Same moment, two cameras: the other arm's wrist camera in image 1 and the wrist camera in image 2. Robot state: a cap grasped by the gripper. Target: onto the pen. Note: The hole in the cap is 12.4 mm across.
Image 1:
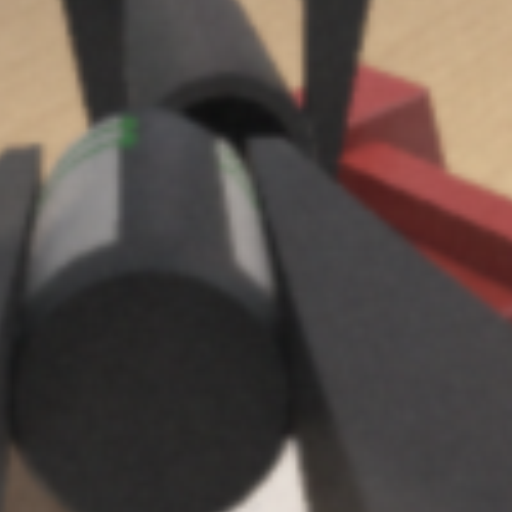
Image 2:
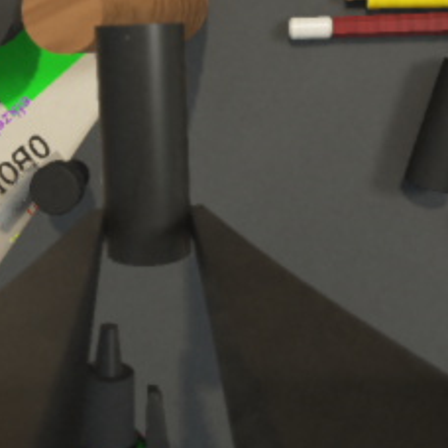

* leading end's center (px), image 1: (224, 164)
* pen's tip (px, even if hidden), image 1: (145, 142)
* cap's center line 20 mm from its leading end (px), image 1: (199, 100)
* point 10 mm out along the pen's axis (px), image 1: (144, 113)
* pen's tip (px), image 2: (109, 326)
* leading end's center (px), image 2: (148, 252)
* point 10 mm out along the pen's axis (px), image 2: (110, 271)
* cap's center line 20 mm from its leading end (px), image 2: (144, 146)
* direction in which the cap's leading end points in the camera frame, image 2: [0.04, 0.99, 0.14]
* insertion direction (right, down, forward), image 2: [-0.04, 1.00, 0.08]
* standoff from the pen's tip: 12.4 mm
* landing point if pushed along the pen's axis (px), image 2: (145, 317)
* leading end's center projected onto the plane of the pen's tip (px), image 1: (231, 204)
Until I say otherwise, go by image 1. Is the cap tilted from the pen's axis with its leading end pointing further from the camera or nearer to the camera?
further
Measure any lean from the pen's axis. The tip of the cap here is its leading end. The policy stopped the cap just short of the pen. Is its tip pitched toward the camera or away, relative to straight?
Its tip is pitched away from the camera.
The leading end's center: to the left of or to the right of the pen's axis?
right
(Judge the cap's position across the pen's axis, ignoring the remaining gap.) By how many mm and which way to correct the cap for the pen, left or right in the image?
6.3 mm left
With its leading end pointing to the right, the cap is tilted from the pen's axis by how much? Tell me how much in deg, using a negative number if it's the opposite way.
4
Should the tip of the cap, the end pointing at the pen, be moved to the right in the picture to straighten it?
No
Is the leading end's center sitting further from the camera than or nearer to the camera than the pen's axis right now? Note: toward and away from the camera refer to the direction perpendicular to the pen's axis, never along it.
further
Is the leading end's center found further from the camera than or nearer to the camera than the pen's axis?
further
